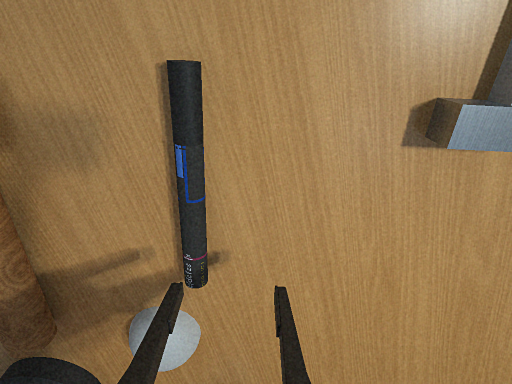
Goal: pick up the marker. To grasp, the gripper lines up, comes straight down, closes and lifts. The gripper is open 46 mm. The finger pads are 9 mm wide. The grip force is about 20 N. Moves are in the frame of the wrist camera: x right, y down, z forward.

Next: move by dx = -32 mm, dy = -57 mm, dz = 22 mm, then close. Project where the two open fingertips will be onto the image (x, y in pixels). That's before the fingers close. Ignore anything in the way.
[138, 177] and [217, 181]

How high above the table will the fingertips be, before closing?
7 mm

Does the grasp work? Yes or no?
Yes

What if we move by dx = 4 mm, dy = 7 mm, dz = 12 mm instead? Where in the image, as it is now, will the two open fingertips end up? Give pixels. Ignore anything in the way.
[196, 293] and [280, 296]

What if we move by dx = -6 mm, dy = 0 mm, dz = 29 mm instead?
[184, 272] and [260, 274]

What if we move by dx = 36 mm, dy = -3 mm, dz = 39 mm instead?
[254, 263] and [326, 266]

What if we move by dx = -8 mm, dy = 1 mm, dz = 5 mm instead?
[171, 285] and [258, 288]

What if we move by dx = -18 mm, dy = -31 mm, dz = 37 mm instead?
[170, 220] and [242, 223]

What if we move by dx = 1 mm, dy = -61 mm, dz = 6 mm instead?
[188, 168] and [275, 171]

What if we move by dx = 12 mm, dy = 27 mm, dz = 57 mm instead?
[221, 299] and [286, 301]
